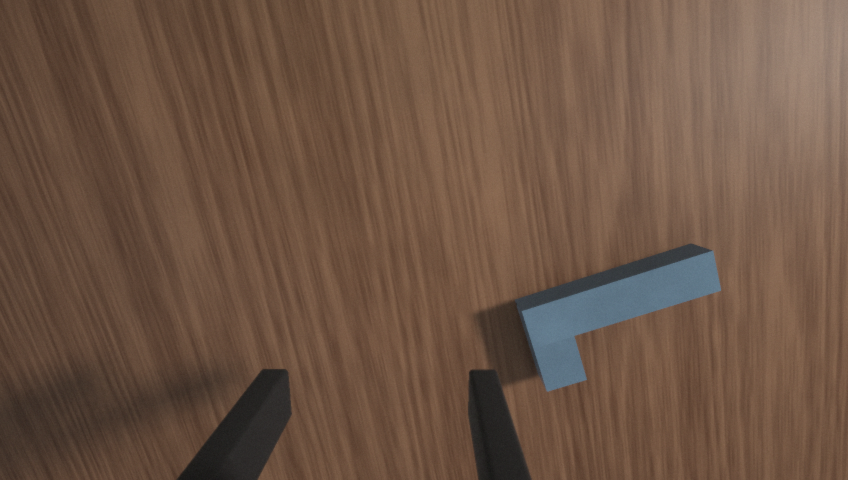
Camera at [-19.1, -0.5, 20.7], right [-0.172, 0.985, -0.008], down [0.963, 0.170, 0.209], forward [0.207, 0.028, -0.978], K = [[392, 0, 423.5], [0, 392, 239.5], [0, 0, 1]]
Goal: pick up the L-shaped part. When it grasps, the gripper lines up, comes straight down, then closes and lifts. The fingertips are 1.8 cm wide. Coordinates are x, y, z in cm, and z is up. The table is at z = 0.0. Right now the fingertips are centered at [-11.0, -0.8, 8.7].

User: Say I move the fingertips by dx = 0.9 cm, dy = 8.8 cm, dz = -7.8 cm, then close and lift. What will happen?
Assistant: It's held firmly, and lifts cleanly.

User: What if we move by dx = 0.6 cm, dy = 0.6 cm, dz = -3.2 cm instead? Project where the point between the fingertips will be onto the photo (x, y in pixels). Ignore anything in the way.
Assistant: [399, 363]

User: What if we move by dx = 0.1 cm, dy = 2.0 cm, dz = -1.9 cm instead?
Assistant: [435, 373]

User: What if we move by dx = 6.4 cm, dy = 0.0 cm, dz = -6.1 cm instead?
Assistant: [375, 432]

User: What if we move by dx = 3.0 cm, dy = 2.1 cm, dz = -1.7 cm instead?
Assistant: [424, 442]

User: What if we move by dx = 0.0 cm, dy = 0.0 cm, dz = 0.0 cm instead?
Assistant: [378, 393]

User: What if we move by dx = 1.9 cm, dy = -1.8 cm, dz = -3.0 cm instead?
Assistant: [338, 384]

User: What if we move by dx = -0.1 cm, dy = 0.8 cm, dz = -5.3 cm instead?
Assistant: [408, 328]
